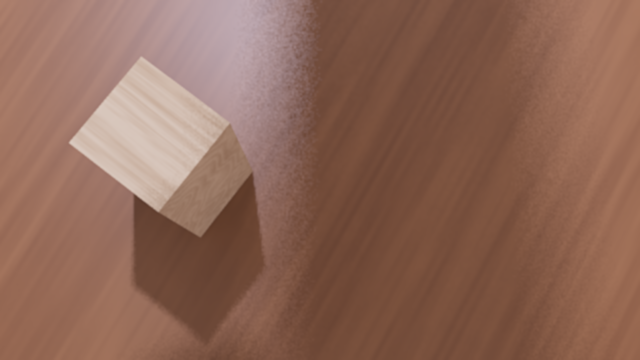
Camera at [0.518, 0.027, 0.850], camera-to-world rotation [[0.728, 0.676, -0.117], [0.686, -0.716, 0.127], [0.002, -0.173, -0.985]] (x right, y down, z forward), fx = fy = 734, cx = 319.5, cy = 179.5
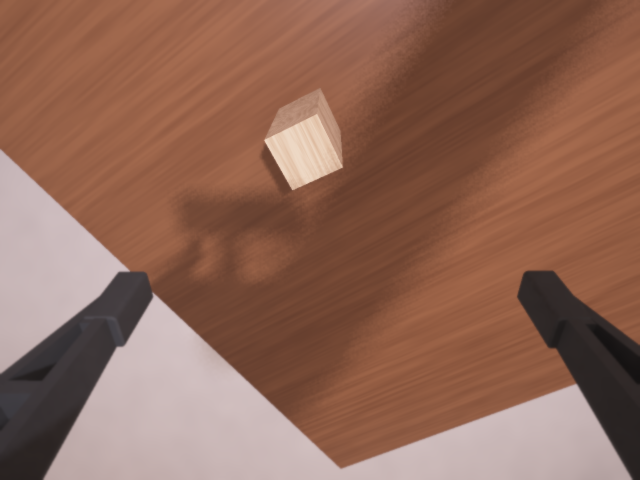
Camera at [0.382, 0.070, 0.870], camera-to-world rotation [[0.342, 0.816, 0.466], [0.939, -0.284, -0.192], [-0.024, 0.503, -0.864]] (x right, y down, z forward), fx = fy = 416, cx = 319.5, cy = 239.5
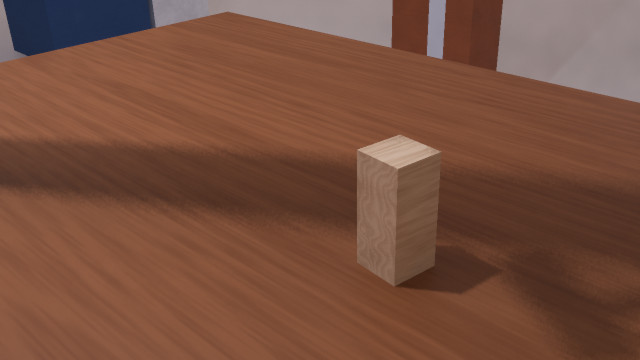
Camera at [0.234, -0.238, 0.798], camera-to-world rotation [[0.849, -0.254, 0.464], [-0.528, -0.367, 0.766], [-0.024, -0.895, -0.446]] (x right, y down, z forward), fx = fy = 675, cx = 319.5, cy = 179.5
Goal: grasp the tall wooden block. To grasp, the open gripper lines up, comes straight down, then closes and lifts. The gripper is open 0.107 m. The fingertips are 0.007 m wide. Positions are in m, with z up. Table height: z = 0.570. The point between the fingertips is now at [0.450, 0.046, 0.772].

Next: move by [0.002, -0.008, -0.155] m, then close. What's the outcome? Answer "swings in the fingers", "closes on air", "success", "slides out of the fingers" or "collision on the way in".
success
